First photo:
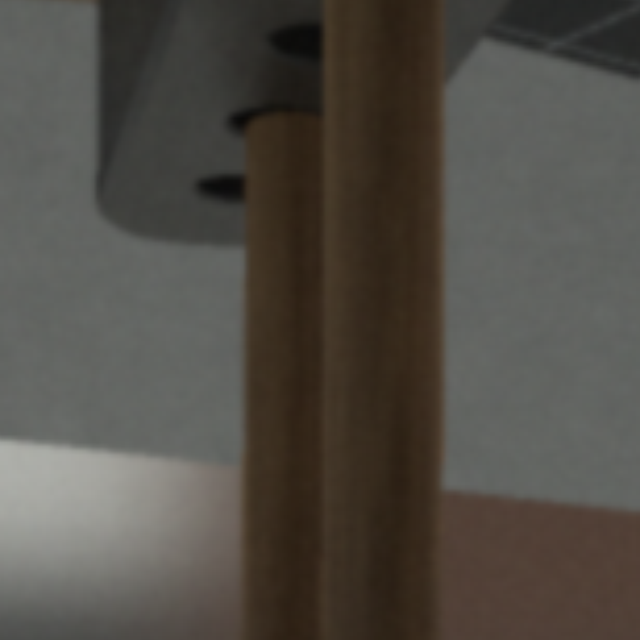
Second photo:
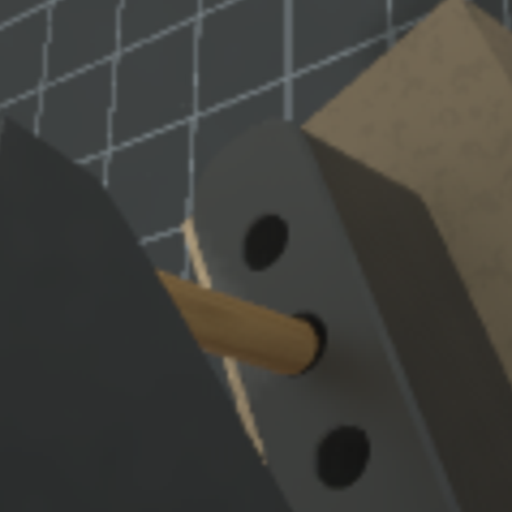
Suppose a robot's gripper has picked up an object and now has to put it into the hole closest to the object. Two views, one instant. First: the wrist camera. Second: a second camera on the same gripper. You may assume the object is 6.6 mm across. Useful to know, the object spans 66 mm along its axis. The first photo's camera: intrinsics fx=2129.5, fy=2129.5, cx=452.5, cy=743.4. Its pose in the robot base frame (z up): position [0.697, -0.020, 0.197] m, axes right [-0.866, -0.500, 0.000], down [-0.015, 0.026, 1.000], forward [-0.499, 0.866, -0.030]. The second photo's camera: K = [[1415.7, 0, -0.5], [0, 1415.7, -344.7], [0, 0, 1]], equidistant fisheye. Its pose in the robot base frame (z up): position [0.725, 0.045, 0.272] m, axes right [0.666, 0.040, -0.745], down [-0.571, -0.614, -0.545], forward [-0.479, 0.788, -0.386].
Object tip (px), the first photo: [293, 132]
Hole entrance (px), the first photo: [280, 125]
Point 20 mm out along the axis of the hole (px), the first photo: [279, 412]
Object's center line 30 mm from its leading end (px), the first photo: [289, 556]
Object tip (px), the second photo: [292, 347]
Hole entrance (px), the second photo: [299, 343]
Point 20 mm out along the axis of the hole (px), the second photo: [181, 294]
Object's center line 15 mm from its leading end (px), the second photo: [210, 321]
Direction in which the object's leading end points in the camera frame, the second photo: [0.71, 0.52, 0.48]
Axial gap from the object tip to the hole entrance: 0 mm
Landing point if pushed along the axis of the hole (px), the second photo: [294, 348]
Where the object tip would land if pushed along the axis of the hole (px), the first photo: [293, 125]
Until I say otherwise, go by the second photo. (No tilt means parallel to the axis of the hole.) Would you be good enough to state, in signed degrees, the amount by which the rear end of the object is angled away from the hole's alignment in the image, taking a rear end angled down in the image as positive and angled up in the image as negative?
+2°
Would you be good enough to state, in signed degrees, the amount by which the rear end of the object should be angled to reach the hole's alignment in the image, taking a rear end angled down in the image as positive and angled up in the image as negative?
-2°
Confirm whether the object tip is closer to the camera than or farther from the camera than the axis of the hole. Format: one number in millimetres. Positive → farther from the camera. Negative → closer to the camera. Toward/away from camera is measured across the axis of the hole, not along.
0
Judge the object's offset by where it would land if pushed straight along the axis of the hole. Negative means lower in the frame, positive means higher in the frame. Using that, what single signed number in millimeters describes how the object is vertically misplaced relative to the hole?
-1 mm
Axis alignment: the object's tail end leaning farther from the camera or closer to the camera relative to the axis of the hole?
Closer
